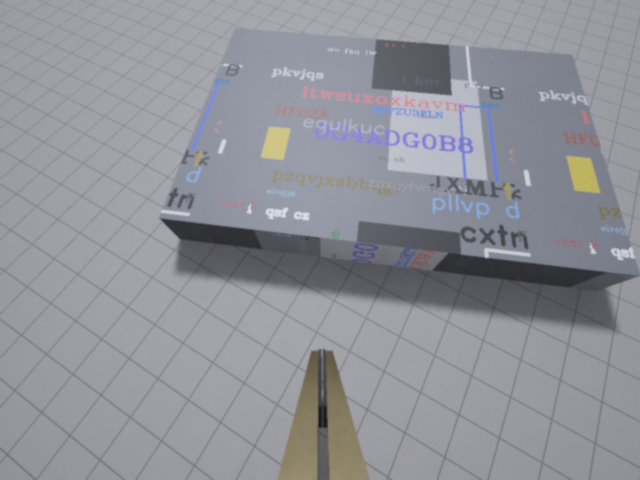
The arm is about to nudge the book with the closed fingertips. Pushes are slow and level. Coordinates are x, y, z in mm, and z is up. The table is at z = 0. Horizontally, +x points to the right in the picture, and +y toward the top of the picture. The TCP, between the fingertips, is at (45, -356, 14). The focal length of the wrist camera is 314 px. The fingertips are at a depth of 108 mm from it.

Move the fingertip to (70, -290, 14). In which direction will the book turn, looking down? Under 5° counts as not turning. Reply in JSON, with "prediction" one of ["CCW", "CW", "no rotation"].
{"prediction": "no rotation"}

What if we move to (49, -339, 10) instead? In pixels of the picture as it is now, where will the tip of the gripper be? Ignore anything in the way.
(332, 311)

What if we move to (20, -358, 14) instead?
(250, 362)
